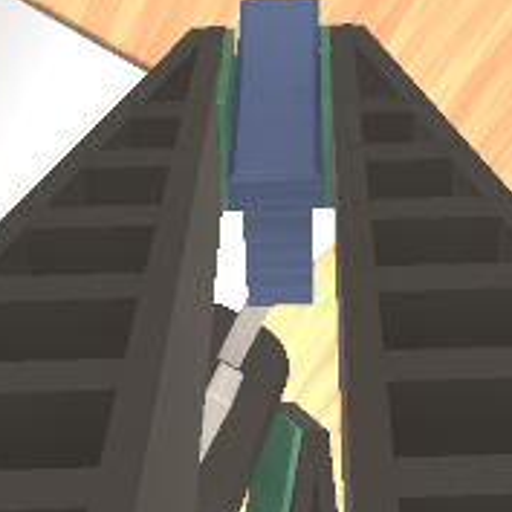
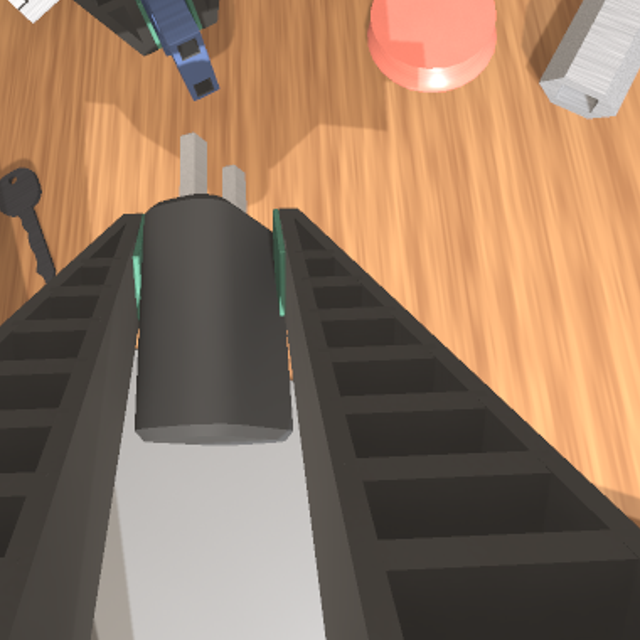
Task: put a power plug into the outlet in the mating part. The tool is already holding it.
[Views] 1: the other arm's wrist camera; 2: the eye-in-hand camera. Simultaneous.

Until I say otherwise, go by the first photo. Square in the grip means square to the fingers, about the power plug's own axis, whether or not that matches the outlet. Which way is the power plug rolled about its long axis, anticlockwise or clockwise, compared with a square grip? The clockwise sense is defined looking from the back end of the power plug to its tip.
anticlockwise

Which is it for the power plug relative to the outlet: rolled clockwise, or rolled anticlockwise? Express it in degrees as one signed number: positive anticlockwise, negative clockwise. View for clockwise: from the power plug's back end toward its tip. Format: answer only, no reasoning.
+18

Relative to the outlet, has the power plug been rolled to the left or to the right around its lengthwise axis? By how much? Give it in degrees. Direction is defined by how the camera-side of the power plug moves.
18° left

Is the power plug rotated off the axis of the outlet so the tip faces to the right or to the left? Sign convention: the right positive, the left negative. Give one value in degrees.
+23

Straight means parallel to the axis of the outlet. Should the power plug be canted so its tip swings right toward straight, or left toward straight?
Left

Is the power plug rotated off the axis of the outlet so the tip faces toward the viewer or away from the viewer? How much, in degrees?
2° away

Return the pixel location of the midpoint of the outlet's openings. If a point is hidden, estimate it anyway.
(282, 209)

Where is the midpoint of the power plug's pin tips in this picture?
(249, 327)

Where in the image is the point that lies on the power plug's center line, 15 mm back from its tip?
(218, 387)

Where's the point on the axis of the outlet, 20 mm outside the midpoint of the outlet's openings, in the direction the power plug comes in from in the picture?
(286, 299)

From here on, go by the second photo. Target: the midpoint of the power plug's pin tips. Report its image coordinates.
(214, 154)

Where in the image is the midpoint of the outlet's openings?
(196, 69)

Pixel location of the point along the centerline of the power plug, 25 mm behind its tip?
(216, 247)

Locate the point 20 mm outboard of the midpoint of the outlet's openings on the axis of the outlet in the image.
(225, 126)

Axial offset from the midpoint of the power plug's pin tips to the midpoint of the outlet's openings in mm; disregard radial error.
26.1 mm

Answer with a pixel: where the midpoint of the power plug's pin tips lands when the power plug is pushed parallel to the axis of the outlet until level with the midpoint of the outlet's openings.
(177, 78)

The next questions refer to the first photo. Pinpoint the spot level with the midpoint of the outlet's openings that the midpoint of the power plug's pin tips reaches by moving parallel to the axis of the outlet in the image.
(242, 212)
